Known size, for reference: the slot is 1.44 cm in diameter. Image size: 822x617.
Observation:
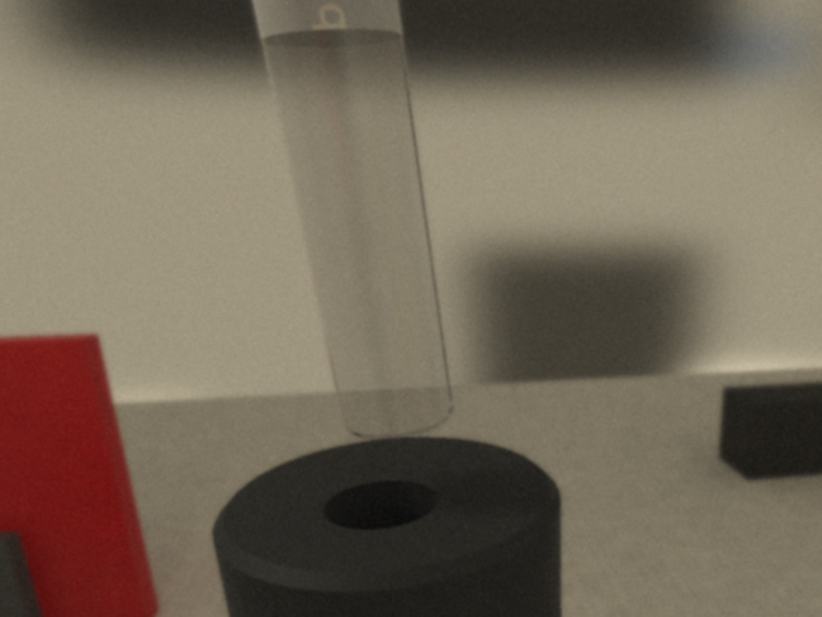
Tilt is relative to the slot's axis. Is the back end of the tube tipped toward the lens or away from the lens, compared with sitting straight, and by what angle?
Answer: Toward the lens, 2°
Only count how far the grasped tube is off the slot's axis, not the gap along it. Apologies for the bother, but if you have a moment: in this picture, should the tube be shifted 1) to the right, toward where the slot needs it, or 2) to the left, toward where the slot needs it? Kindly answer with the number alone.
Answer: 2
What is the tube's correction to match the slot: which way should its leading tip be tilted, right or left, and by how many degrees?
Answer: Left, 4 degrees
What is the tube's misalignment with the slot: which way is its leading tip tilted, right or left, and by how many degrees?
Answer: Right, 4 degrees
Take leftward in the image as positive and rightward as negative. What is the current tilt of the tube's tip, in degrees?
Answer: -4°
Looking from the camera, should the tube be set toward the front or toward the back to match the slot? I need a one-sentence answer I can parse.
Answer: It should be set toward the front.
